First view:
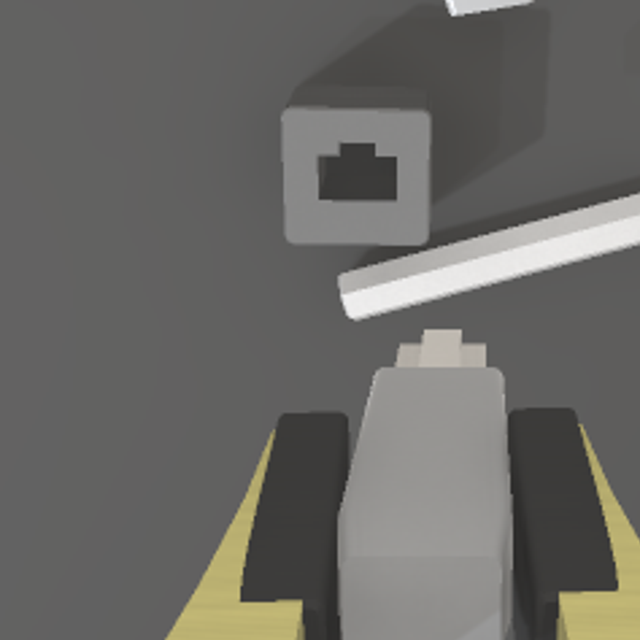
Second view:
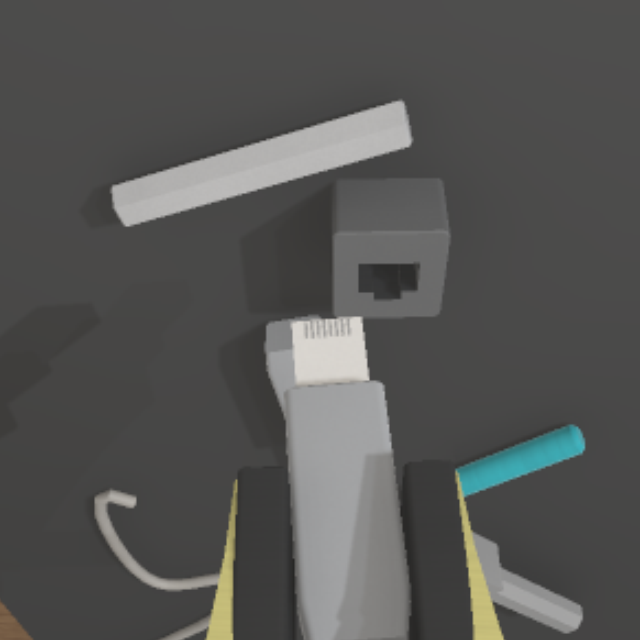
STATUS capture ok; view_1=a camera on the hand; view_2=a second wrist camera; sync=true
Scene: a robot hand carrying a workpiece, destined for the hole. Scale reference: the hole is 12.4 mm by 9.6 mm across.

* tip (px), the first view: [442, 366]
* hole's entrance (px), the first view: [357, 178]
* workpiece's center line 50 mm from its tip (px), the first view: [425, 568]
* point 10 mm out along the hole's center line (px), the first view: [354, 197]
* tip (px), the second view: [326, 331]
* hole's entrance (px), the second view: [388, 278]
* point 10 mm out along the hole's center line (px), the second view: [391, 311]
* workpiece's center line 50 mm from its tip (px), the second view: [353, 608]
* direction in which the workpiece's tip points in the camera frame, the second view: [-0.07, -0.88, 0.47]
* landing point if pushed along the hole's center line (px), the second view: [325, 209]
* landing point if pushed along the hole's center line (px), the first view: [436, 277]
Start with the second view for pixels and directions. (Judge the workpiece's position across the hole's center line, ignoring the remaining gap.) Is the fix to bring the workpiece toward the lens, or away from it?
Away from the lens, 18 mm.
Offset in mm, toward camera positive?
18 mm
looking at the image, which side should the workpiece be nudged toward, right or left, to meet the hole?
right
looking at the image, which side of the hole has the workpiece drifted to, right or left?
left
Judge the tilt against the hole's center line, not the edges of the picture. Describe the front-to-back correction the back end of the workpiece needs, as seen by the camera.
Leaning toward the camera
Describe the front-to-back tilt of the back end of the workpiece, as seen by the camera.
Leaning away from the camera
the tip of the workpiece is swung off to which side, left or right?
left
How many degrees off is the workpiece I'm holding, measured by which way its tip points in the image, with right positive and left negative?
-3°
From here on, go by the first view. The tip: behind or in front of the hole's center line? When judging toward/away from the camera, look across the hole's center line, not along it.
behind
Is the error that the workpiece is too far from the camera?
Yes
